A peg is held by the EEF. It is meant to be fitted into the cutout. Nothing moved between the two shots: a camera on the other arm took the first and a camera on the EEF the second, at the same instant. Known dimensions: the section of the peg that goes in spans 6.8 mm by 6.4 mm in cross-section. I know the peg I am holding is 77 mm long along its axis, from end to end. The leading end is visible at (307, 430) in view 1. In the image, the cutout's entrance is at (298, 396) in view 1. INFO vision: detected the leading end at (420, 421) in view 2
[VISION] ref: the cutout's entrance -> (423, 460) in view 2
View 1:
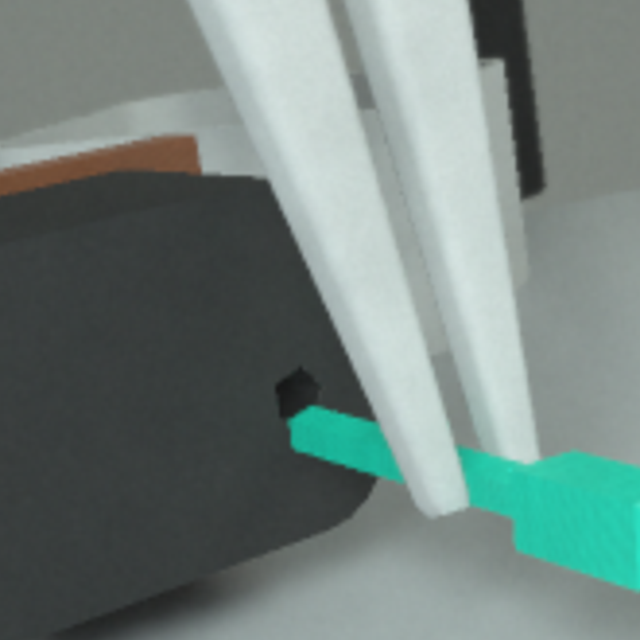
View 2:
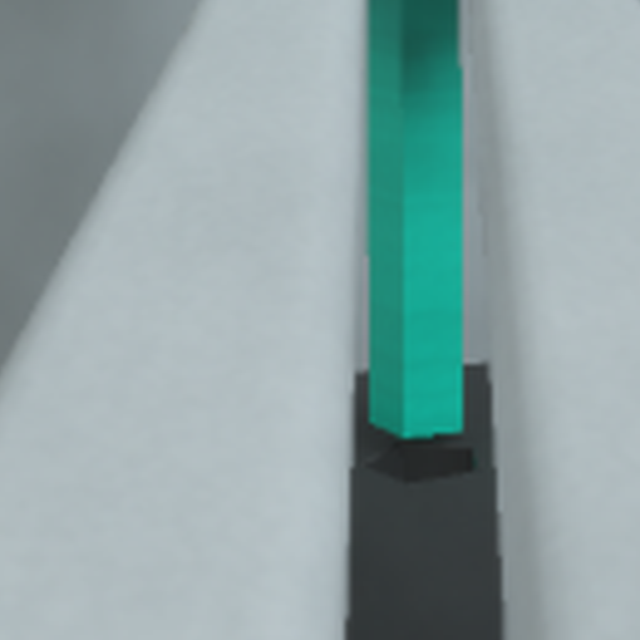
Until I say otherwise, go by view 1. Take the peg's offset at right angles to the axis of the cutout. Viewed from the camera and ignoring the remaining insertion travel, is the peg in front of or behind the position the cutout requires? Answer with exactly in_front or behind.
behind

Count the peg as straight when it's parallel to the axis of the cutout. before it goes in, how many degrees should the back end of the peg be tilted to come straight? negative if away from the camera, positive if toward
-2°

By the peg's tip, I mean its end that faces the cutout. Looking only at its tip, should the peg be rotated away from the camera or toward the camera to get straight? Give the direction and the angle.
Toward the camera, 2°

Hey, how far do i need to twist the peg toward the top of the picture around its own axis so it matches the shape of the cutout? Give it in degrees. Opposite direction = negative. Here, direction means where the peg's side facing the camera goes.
-3

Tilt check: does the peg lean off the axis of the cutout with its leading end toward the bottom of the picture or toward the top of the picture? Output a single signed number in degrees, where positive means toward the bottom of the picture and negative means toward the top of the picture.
-1

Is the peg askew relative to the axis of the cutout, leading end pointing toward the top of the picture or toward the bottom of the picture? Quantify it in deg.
1° up
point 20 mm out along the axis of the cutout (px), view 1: (379, 415)
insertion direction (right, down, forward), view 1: [-0.60, -0.14, 0.79]
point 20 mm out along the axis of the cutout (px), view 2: (413, 185)
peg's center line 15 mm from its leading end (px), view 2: (419, 221)
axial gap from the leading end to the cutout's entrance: 1.2 mm
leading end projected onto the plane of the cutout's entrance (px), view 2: (420, 436)
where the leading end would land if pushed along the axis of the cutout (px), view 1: (303, 429)
